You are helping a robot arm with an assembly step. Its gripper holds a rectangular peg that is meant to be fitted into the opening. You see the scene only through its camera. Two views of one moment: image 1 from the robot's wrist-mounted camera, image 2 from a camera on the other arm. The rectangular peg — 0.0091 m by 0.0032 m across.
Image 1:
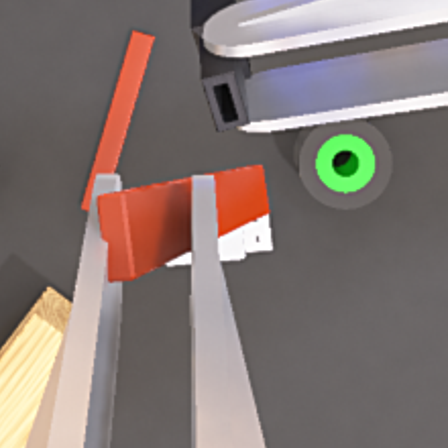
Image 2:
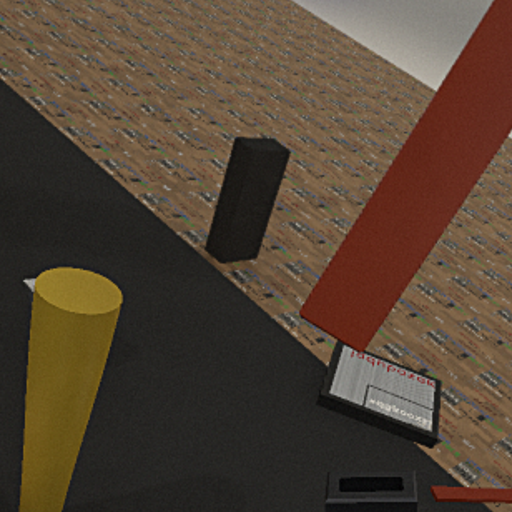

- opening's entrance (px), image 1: x=225, y=103

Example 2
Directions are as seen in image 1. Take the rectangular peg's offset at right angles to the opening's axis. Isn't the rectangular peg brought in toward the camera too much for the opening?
No

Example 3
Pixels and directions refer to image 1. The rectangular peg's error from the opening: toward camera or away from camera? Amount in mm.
Away from camera, 4 mm.

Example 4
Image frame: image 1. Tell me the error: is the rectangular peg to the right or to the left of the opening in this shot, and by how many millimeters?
To the right, 4 millimeters

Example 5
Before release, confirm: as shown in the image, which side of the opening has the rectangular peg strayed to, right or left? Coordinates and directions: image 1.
Right
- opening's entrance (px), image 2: x=371, y=484
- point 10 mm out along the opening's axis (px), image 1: x=227, y=128
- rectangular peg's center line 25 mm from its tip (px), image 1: x=226, y=200

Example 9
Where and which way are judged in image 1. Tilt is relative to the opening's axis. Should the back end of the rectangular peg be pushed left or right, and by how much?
Right, 12°

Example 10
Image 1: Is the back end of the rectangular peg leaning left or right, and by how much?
Left, 12°
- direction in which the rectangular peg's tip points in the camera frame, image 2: [-0.55, 0.78, 0.30]
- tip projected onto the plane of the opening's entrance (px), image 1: x=249, y=117

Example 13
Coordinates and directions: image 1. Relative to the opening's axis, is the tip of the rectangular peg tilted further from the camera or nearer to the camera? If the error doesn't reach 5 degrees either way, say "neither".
further

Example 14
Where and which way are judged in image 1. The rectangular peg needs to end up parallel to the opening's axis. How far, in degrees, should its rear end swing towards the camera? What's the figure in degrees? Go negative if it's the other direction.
-32
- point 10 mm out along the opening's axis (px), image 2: x=370, y=425

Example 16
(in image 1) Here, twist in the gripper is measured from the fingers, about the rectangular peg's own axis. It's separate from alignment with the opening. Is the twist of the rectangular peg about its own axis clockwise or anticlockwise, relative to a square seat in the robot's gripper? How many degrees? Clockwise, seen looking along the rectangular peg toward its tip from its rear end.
anticlockwise, 9 degrees
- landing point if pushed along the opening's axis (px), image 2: x=337, y=501
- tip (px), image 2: x=330, y=332
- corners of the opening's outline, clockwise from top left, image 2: x=339, y=477, x=403, y=476, x=403, y=491, x=338, y=492
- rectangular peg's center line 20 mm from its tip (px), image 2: x=422, y=190

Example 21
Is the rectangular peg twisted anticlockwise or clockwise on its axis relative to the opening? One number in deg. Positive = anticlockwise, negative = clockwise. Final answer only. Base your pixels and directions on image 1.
-3
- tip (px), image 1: x=257, y=190
